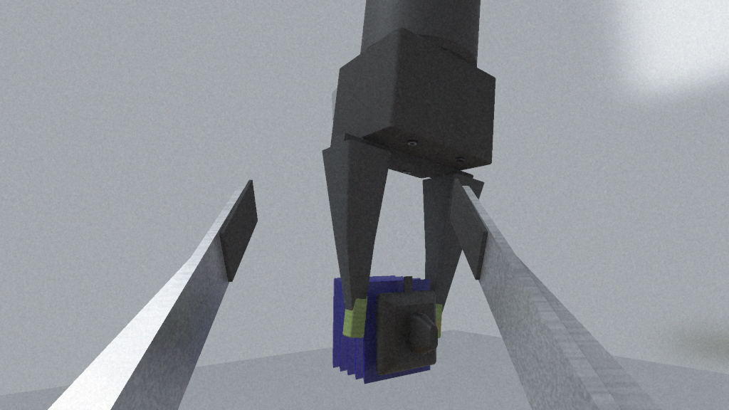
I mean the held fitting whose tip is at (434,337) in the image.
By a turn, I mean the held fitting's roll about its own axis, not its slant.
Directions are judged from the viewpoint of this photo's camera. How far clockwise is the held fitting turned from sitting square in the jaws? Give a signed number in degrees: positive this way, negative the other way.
-7
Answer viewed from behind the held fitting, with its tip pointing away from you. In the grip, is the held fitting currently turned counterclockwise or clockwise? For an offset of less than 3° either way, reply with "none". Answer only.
clockwise
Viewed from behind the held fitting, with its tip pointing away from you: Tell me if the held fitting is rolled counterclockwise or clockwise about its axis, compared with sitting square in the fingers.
clockwise
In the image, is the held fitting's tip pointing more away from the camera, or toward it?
toward
